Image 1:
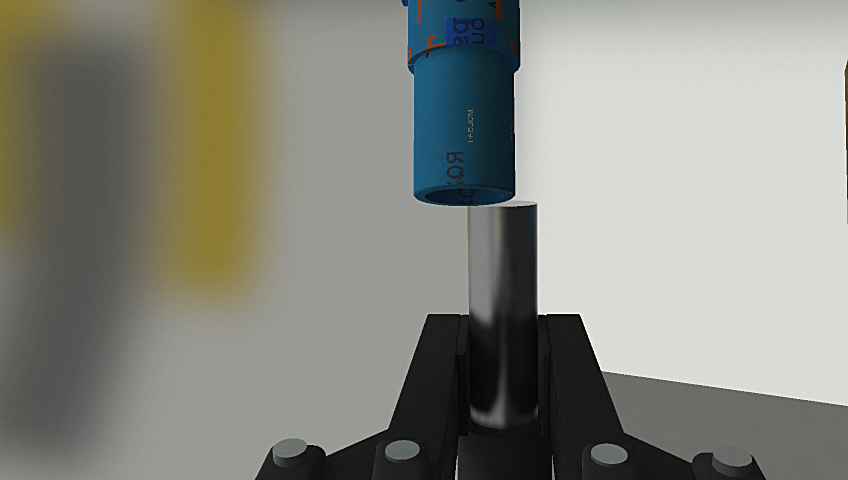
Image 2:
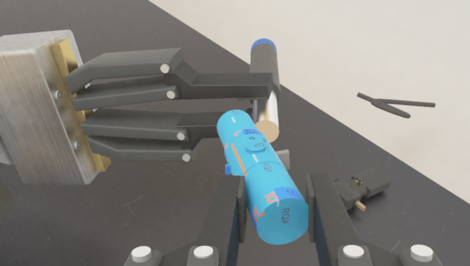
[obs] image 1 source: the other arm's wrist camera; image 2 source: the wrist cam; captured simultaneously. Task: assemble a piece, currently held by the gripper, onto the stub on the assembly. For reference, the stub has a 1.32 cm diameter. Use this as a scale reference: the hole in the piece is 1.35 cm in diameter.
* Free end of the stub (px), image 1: (502, 203)
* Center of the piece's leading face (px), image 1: (464, 196)
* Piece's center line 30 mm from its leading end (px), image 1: (463, 29)
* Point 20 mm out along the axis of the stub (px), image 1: (501, 95)
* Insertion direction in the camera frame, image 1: [0.02, 0.99, 0.14]
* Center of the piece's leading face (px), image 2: (234, 125)
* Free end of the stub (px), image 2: (265, 131)
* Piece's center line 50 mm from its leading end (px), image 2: (264, 183)
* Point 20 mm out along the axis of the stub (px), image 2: (265, 154)
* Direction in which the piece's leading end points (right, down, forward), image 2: [-0.23, -0.45, 0.86]
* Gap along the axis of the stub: 2 mm
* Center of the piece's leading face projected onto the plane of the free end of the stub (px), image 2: (234, 123)
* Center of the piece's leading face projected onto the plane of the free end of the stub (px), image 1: (464, 211)
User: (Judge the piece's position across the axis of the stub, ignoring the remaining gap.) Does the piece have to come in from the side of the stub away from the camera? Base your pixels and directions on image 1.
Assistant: No
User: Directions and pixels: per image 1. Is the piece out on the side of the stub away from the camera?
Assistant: No
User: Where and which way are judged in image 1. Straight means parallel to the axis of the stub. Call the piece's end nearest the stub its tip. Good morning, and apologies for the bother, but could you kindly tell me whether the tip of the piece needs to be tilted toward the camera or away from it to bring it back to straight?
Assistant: Away
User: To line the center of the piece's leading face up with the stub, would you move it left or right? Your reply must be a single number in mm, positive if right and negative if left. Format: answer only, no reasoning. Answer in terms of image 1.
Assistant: +7
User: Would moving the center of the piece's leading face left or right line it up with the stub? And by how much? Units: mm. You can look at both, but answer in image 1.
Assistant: Right, 7 mm
